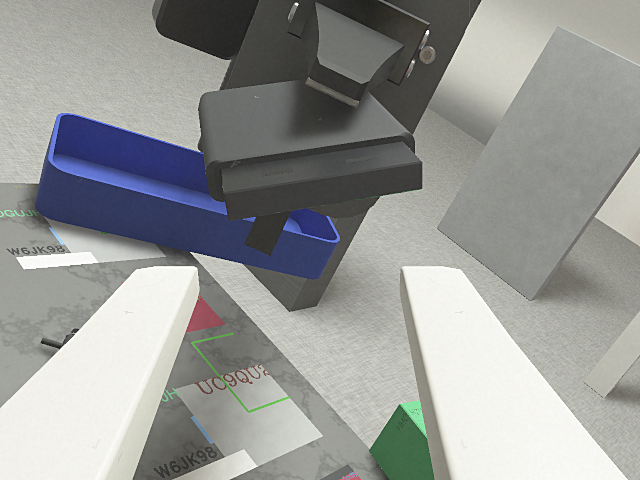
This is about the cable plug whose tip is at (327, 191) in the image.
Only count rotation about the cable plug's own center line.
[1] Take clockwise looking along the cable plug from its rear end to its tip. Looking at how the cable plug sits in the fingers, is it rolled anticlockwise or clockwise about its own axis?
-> Clockwise

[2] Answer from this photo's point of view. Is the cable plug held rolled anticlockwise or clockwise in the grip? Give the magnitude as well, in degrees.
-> Anticlockwise, 29.3°
